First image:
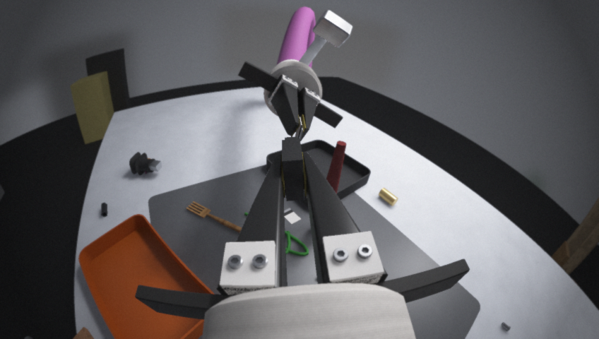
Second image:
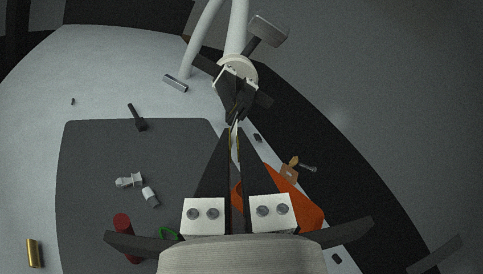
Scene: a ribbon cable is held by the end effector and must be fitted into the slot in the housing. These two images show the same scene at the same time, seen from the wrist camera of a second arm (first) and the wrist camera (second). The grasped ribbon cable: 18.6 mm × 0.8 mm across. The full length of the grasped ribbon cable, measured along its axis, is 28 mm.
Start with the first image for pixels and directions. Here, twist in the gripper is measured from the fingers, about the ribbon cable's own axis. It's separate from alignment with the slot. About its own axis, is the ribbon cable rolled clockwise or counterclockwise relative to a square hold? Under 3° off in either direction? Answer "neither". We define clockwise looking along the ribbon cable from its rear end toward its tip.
clockwise
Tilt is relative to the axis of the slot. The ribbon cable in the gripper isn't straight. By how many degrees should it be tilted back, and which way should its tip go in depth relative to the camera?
6°, tip away from the camera
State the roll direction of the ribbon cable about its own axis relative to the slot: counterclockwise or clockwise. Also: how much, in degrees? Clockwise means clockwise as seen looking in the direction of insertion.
counterclockwise, 16°
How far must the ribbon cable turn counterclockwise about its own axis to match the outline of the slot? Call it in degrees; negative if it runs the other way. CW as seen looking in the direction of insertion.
-16
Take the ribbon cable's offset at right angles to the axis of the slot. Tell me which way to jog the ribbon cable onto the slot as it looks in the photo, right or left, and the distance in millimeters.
Left, 5.5 millimeters
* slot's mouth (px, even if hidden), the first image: [292, 154]
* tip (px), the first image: [299, 142]
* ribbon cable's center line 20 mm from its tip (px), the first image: [297, 131]
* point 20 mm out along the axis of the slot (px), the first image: [290, 138]
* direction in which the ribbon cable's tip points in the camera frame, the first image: [0.06, 0.52, -0.85]
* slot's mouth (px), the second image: [238, 116]
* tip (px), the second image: [233, 120]
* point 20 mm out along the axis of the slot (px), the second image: [239, 128]
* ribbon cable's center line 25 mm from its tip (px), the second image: [232, 141]
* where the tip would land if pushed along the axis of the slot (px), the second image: [233, 112]
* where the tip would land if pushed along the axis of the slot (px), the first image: [300, 153]
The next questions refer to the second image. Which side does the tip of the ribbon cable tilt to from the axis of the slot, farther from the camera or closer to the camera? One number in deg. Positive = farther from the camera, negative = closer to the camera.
-5
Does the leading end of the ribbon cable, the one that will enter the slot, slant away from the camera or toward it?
toward
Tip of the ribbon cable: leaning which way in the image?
Right
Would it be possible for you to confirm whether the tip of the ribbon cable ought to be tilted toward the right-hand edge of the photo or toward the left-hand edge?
It ought to be tilted toward the left-hand edge.
